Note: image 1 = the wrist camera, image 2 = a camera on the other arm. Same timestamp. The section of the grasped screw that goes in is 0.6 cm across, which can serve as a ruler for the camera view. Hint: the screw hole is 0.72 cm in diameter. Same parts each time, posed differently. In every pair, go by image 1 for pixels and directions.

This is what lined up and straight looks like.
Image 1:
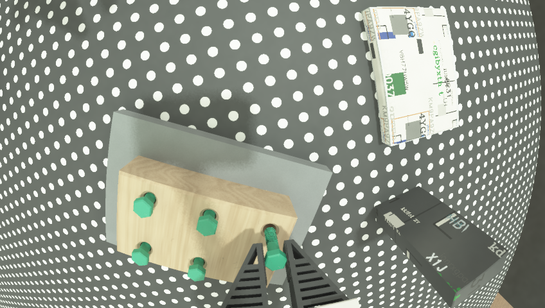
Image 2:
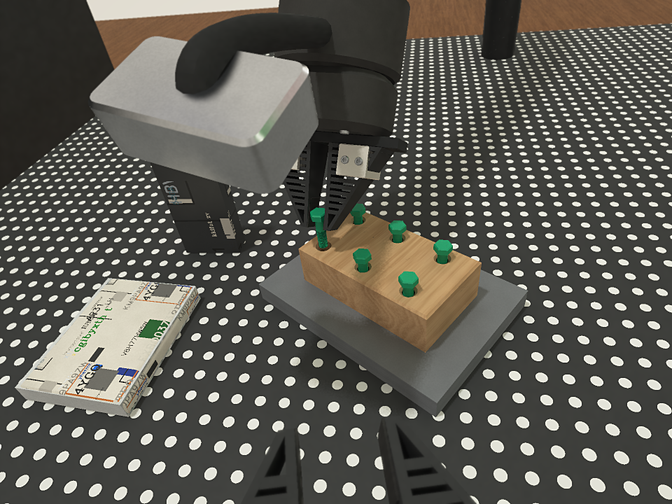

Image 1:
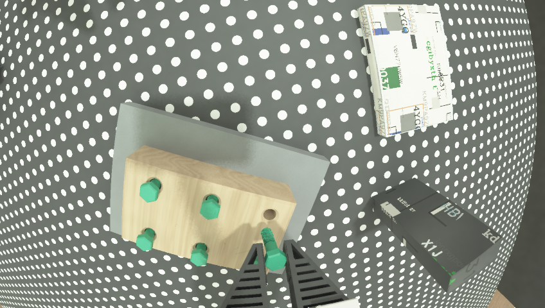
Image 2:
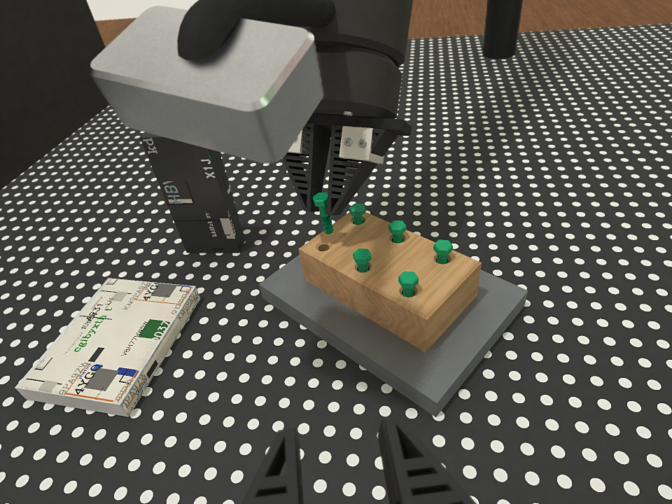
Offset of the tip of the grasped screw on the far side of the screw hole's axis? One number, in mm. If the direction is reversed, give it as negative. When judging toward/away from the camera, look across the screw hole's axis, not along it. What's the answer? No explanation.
3.9

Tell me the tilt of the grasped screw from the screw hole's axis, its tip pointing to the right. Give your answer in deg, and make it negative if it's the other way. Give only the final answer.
-5

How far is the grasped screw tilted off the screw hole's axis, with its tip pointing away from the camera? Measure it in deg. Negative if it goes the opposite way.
0
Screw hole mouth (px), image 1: x=270, y=215
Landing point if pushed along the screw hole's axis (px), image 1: x=264, y=222

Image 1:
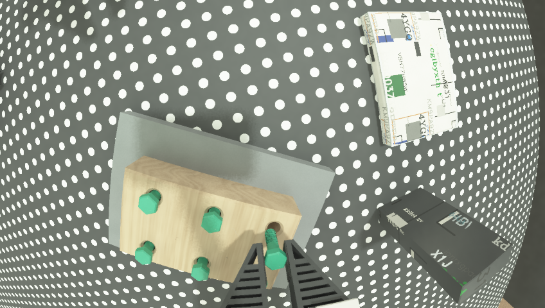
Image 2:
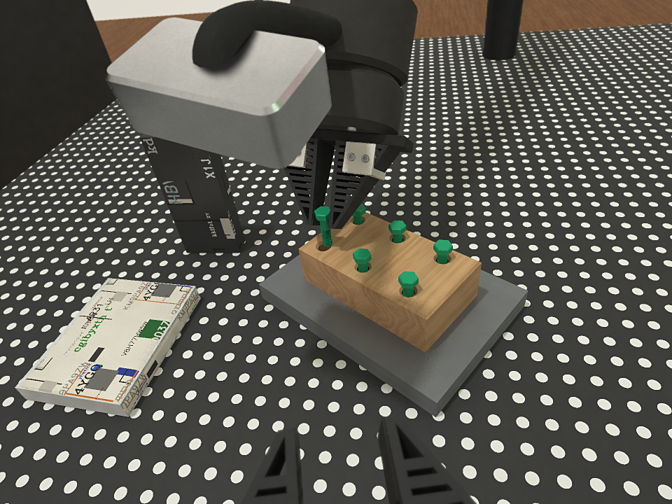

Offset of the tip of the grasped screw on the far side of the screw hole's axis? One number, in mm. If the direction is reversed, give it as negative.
1.4

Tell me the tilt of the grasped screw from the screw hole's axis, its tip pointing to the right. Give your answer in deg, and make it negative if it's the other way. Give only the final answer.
0

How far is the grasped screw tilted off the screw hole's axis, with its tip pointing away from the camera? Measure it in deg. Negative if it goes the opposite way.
1
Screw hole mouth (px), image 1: x=274, y=229
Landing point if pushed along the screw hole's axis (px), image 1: x=270, y=232

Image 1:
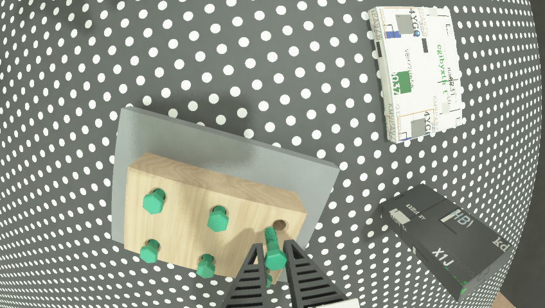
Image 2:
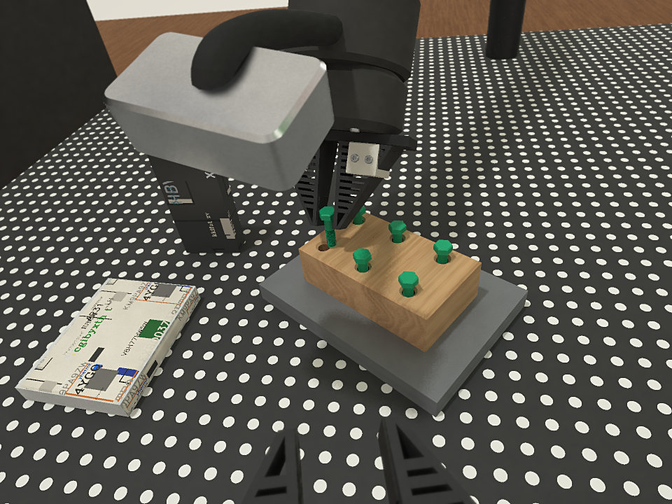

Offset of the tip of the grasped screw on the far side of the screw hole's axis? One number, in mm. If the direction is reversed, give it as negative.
0.6

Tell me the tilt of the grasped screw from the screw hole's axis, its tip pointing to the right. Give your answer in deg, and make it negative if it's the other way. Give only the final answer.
0

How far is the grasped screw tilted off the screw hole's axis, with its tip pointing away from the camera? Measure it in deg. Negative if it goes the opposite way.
0
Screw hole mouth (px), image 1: x=279, y=226
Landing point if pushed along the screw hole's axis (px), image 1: x=269, y=229

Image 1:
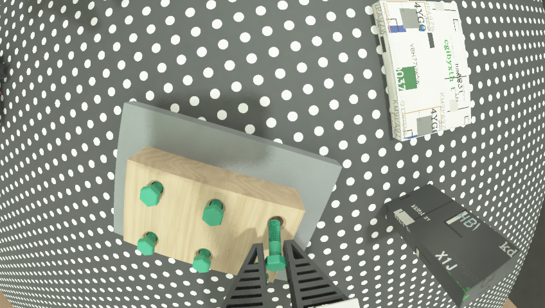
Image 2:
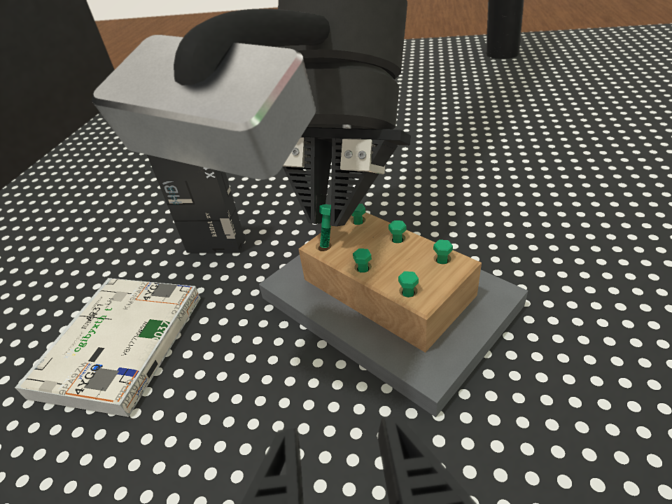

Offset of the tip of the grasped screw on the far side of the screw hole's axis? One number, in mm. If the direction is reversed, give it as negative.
-1.3

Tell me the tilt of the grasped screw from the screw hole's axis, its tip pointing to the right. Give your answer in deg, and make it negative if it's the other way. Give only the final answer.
4

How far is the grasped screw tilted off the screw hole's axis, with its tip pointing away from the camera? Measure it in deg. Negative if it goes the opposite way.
-21
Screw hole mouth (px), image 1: x=276, y=223
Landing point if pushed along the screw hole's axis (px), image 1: x=274, y=221
